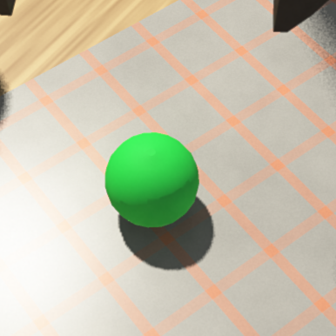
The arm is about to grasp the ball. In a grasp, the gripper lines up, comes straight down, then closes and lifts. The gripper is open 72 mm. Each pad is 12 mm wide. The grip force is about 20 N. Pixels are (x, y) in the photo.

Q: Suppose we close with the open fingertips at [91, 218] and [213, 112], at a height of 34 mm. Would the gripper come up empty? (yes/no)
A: yes
